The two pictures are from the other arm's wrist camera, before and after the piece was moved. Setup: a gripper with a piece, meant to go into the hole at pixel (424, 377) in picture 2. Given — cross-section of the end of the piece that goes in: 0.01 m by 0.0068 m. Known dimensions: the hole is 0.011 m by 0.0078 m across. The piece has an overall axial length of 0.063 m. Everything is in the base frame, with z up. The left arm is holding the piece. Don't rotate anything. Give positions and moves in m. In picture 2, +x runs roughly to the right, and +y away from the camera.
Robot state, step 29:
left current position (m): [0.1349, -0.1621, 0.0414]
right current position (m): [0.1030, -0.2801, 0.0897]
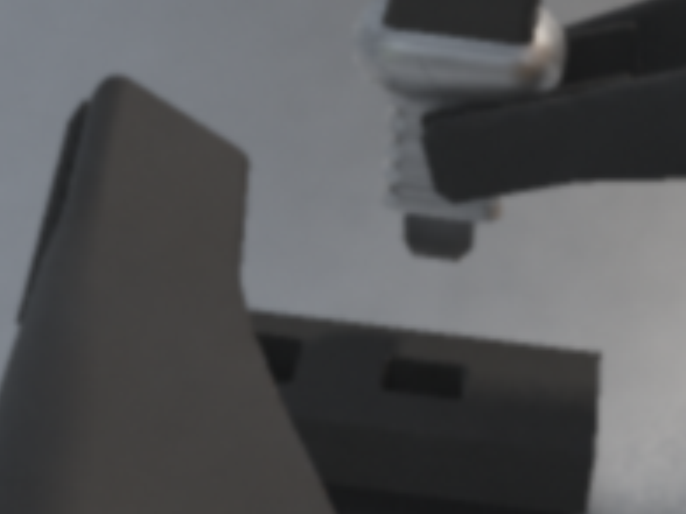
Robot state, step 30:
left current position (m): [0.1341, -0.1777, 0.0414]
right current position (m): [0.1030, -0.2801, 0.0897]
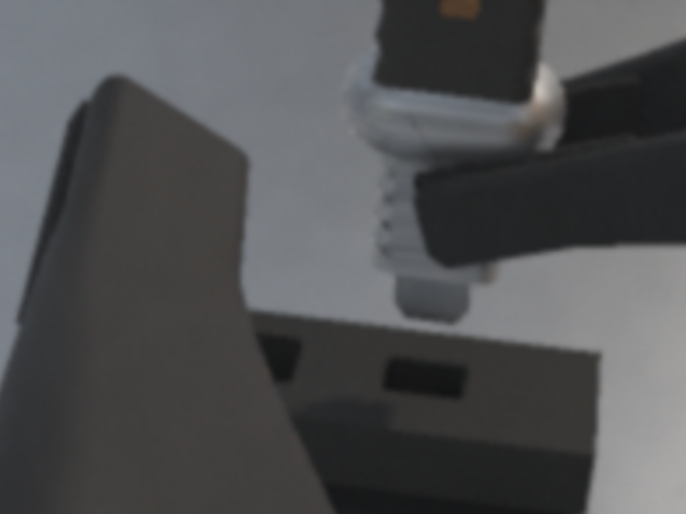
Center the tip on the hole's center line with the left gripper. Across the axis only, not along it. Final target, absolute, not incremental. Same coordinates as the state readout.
[0.1340, -0.1775, 0.0414]
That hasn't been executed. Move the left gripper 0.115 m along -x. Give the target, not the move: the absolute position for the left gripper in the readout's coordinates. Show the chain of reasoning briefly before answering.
Now at [0.1341, -0.1777, 0.0414]
Move by [-0.1150, 0.0000, 0.0000]
x: 0.1341 - 0.1150 = 0.0191
y: -0.1777 + 0.0000 = -0.1777
z: 0.0414 + 0.0000 = 0.0414
Answer: [0.0191, -0.1777, 0.0414]
